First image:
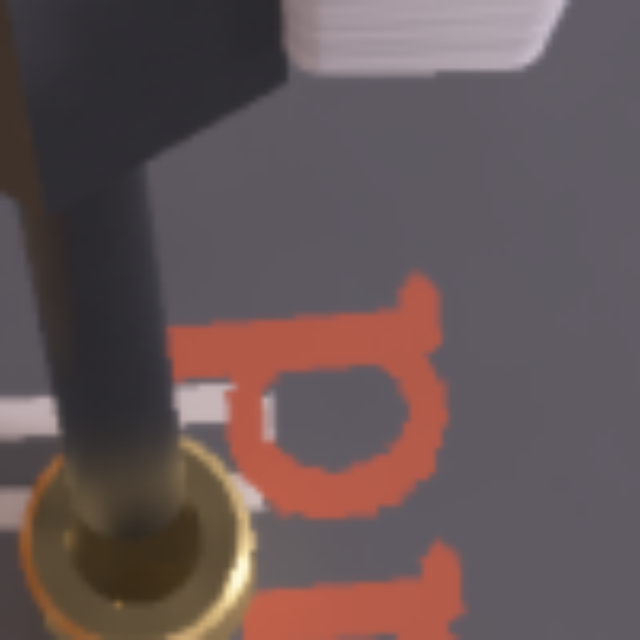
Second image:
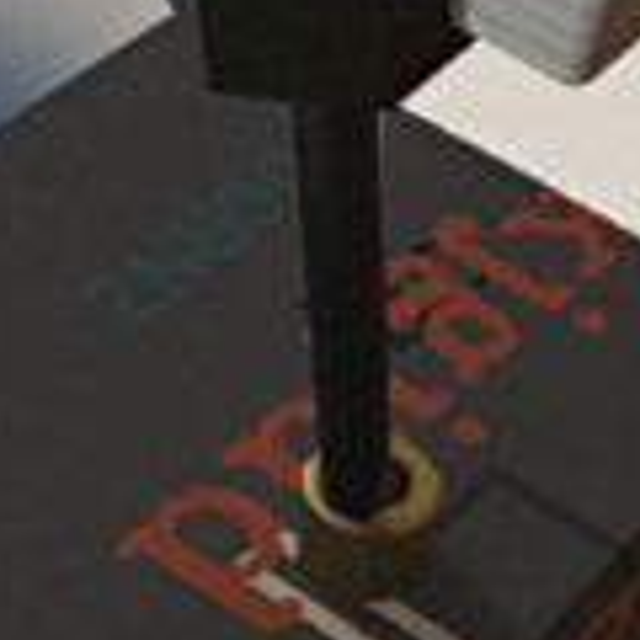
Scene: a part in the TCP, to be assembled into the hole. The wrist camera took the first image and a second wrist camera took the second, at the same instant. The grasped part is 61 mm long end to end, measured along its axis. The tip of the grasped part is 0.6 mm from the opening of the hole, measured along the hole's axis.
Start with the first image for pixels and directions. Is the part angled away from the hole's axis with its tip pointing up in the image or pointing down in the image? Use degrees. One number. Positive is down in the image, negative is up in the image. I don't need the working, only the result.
+12

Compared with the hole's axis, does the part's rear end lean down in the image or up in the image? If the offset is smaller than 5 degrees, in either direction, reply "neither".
Up

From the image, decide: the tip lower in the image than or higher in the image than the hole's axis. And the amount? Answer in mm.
Higher, 1.9 mm

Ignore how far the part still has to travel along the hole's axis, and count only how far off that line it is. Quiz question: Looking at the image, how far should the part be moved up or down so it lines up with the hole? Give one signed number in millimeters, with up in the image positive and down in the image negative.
-1.9 mm

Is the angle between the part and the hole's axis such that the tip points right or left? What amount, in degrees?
Right, 1 degree

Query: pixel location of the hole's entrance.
(135,539)

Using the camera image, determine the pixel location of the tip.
(128,485)

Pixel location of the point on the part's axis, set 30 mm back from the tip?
(72,130)

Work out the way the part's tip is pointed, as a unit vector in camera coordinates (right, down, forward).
[0.02, 0.31, 0.95]

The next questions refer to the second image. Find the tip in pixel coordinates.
(356,490)

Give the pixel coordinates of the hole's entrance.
(373,479)

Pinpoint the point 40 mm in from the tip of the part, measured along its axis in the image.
(332,10)

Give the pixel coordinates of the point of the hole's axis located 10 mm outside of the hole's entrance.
(391,362)

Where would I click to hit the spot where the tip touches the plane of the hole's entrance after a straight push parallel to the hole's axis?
(356,496)

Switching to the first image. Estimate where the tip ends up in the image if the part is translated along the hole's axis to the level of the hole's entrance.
(129,488)
